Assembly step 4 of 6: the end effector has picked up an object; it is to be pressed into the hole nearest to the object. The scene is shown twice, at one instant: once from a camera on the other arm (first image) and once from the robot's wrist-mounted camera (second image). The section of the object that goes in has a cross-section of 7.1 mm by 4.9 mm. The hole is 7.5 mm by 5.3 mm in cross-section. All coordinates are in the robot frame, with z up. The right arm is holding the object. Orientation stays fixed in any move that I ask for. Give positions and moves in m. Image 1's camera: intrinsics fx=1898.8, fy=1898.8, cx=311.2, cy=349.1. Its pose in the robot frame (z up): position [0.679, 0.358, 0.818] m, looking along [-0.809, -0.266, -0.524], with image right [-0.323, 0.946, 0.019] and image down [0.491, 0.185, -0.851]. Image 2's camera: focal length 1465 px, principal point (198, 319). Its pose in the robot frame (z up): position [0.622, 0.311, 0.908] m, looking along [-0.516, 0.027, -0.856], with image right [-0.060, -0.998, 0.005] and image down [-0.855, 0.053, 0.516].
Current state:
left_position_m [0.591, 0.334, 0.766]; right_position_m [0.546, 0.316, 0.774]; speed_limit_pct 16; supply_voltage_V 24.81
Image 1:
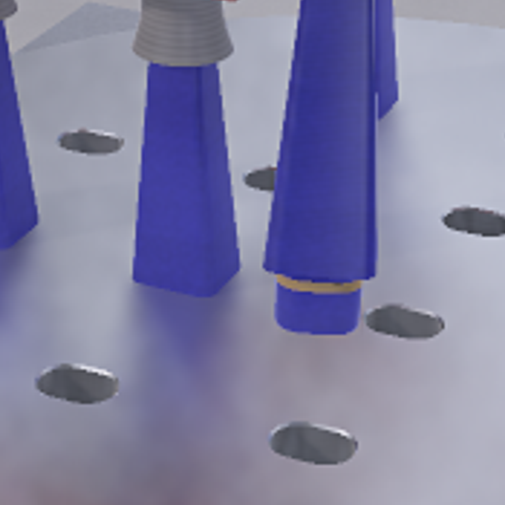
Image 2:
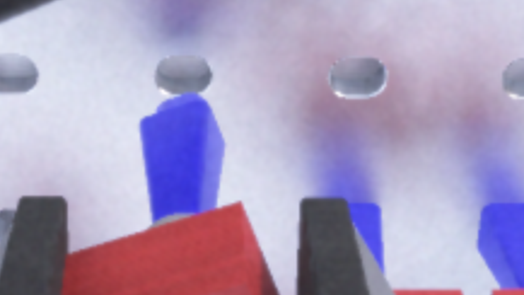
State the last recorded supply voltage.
24.81 V
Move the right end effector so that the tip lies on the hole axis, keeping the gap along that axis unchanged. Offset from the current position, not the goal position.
[0.000, 0.000, 0.000]
